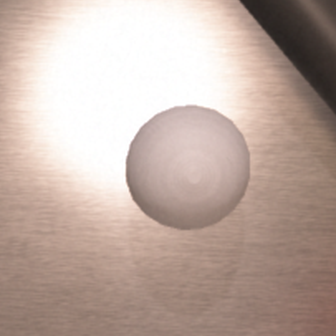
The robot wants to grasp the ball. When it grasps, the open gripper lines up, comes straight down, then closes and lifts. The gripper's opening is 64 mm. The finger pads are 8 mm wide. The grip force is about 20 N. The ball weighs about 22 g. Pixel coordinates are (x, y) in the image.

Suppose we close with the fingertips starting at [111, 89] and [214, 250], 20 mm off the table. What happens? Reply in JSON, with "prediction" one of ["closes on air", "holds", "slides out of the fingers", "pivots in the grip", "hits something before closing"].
{"prediction": "holds"}
